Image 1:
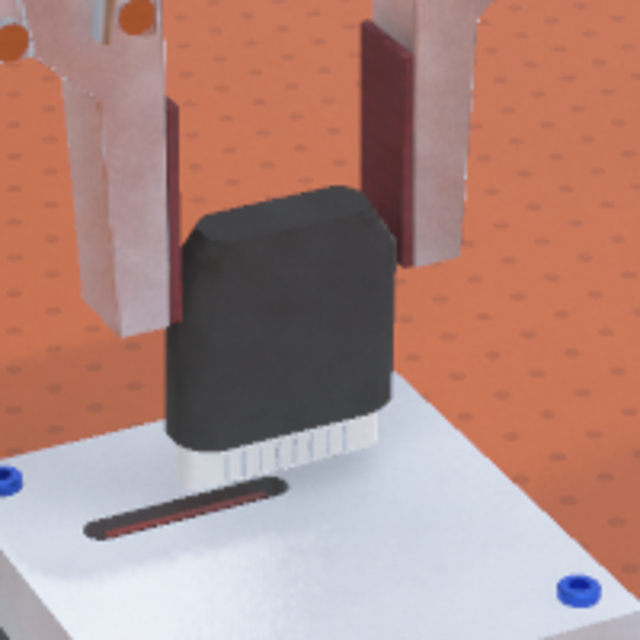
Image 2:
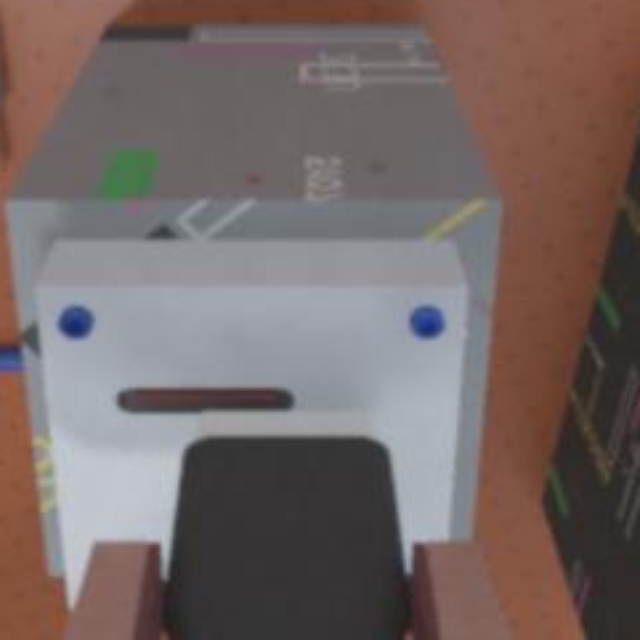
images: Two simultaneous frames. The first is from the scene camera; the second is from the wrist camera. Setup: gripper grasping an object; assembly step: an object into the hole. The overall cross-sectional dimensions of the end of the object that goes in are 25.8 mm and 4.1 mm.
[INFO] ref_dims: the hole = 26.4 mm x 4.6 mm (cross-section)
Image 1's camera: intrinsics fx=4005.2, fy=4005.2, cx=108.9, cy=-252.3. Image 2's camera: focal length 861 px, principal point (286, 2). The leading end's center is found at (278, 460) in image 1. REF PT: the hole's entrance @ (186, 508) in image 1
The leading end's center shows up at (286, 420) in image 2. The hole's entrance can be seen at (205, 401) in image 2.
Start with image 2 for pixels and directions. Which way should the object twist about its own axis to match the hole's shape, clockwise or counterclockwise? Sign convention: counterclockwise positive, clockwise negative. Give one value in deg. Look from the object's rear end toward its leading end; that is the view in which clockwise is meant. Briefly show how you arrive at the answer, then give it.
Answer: Across its leading end, its midline runs from (197, 421) to (374, 420)
Matched to the hole, that would run from (197, 421) to (374, 420)
So it's rolled about 0°
So: 0

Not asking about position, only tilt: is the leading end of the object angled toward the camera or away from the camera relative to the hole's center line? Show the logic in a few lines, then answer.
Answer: Leading end at (286, 420)
20 mm back along its center line: (286, 555)
If it were straight, that would be at (286, 549)
The difference has a component of 6.1 px away from the camera
At about 6.19 px/mm, that's 6.1 / 6.19 = 1.0 mm
Its rear end leans asin(1.0 / 20) = 3° that way, so its leading end points toward the camera
So: Toward

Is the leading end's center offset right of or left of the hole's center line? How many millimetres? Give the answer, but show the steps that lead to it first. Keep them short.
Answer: Leading end at (286, 420), hole at (205, 401)
Gap along the axis ≈ 3.4 mm
Pushed straight in, it lands at (286, 402)
Its miss has a component of 81.2 px right
Scale that way ≈ 6.84 px/mm
Offset = 81.2 / 6.84 = 11.9 mm
So: Right, 11.9 mm

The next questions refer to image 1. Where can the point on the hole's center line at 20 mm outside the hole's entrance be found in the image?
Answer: (184, 358)

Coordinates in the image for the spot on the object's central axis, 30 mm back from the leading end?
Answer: (282, 239)

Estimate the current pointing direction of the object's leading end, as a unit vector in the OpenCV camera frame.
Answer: [0.00, 0.92, 0.39]

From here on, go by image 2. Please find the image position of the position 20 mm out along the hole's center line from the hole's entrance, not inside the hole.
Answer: (190, 522)

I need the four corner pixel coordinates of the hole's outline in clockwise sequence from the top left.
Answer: (115, 388), (293, 388), (293, 413), (117, 413)

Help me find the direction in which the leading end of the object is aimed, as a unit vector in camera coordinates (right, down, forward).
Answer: [0.00, -0.36, 0.93]

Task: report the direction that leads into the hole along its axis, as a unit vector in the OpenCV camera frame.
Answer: [0.00, -0.32, 0.95]

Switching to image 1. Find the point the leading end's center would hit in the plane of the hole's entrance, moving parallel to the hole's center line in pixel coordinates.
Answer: (278, 485)
